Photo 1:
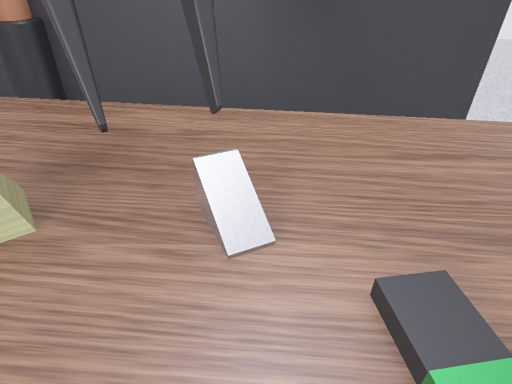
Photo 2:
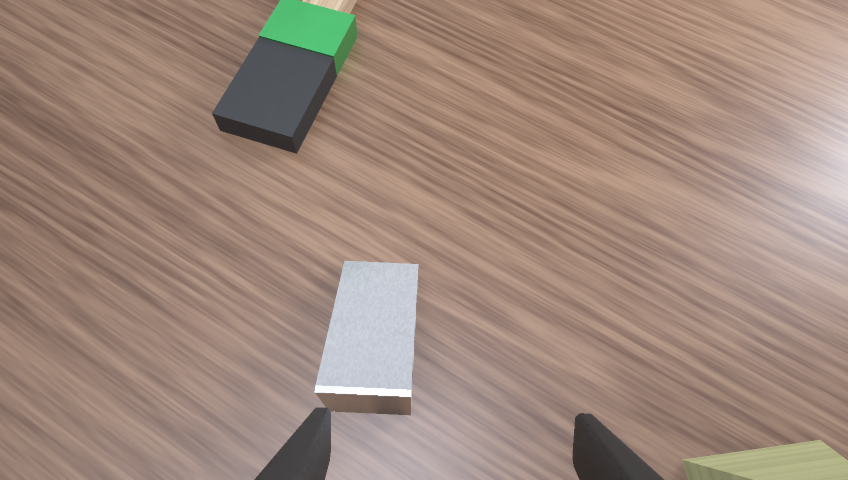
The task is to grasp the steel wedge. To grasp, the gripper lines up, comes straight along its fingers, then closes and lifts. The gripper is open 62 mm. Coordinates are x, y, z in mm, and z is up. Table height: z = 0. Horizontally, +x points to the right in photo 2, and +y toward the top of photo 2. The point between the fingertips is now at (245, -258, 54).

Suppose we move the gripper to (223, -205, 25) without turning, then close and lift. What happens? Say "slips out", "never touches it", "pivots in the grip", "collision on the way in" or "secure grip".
never touches it

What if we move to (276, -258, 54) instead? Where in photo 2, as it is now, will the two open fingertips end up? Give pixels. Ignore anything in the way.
(451, 432) and (692, 438)
